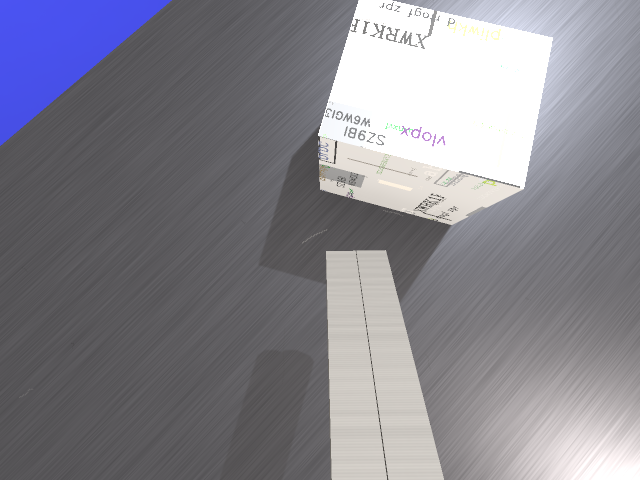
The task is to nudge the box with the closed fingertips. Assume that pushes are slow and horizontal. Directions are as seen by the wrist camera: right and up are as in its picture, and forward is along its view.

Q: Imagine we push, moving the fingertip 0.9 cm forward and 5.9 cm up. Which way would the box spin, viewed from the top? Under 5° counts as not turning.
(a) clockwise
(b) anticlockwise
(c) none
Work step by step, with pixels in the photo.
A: The push goes from (353, 269) to (351, 104).
In the photo, it goes mostly up.
The center of mass is at (413, 128). Projected to the push's height, it's at (432, 95).
The push's line passes left of the center of mass.
Pushing up, left of the center of mass, turns it clockwise.
Answer: a

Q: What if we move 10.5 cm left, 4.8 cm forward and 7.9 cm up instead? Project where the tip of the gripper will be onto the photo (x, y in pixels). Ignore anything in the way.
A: (128, 98)

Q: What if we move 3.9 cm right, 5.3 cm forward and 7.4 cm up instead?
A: (420, 112)

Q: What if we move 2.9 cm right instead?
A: (439, 269)
